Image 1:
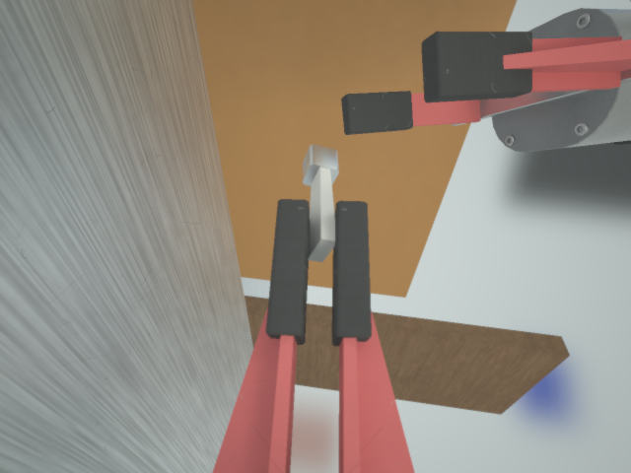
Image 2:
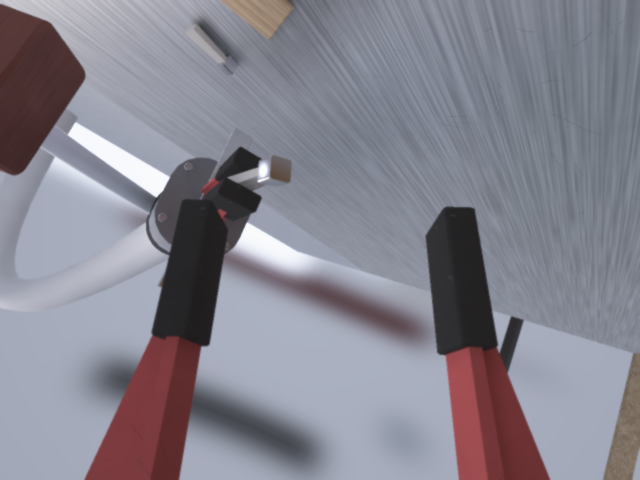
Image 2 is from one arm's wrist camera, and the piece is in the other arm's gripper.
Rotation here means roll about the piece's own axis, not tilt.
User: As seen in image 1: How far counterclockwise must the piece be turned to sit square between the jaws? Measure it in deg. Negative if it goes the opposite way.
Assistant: 19
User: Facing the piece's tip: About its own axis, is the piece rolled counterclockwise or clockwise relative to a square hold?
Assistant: Counterclockwise
